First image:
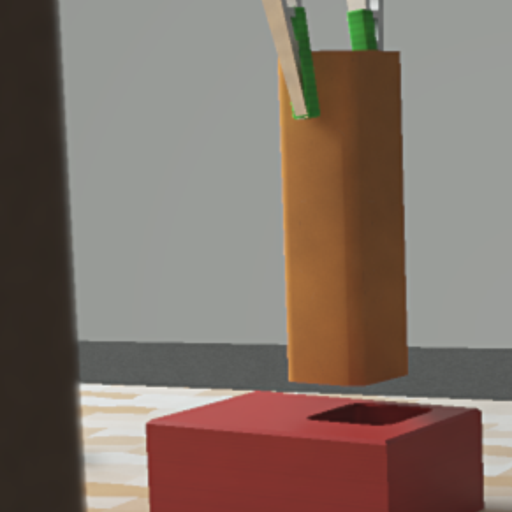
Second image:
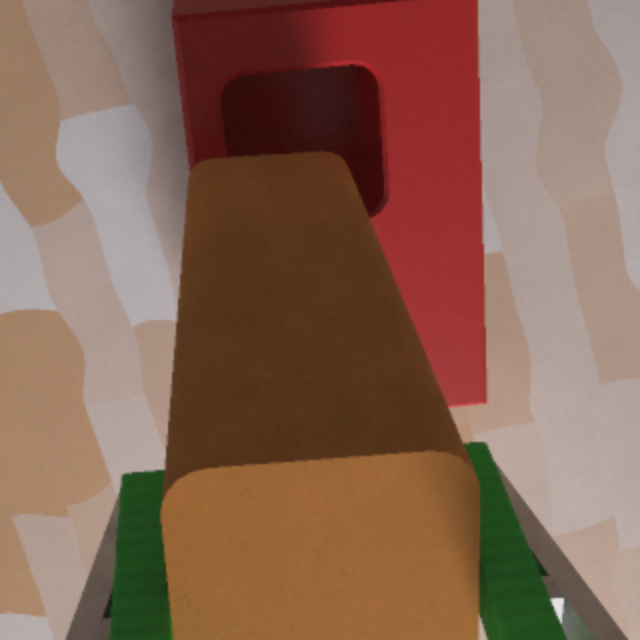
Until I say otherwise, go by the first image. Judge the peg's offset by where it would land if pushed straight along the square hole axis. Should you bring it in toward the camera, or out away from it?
In toward the camera

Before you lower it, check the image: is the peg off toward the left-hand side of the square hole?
Yes
